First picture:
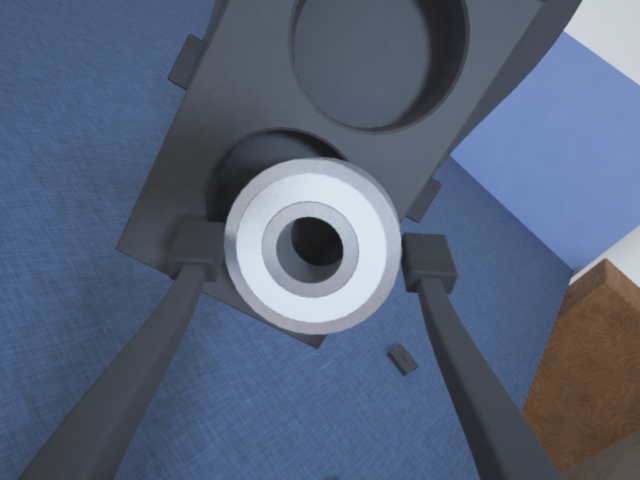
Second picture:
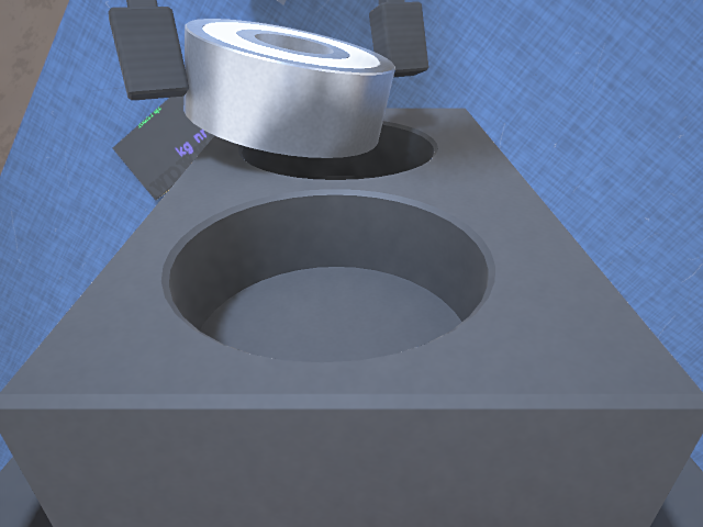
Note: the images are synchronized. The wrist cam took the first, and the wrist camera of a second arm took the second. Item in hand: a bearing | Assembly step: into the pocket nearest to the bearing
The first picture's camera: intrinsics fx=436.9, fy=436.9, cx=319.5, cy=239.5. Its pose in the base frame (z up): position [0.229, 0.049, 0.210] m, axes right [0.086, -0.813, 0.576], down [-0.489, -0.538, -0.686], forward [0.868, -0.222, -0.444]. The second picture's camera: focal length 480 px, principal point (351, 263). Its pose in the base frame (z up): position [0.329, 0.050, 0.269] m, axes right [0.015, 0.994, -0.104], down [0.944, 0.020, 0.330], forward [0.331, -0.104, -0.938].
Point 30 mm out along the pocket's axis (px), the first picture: (273, 245)
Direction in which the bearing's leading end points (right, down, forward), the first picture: [0.16, -0.20, 0.97]
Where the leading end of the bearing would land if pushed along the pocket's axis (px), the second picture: (286, 143)
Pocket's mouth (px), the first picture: (283, 210)
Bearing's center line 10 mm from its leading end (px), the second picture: (290, 74)
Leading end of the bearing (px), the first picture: (320, 237)
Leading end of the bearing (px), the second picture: (284, 120)
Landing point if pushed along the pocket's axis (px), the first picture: (320, 231)

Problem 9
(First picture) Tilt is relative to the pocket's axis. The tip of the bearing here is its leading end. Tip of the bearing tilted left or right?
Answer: Right

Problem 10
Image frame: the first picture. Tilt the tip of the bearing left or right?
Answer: Left
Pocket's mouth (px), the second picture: (338, 143)

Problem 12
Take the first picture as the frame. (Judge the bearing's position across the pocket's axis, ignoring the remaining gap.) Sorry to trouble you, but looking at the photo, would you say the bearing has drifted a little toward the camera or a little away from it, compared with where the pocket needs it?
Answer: away

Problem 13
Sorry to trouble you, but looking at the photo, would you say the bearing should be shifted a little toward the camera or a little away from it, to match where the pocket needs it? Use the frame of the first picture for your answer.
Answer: toward

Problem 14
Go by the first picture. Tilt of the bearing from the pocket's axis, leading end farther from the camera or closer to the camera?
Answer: Farther

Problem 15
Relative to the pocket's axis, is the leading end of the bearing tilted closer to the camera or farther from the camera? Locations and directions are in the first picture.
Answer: Farther

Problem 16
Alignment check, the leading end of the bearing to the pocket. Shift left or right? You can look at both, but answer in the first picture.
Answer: Left

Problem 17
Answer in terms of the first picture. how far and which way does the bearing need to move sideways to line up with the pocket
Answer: 11.1 mm left
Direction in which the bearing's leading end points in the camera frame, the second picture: [-0.20, 0.83, 0.52]
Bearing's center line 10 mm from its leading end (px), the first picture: (313, 245)

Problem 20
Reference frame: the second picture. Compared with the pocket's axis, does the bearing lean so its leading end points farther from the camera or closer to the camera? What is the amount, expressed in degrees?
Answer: 2 deg farther

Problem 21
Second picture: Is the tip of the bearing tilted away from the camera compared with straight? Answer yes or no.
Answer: yes
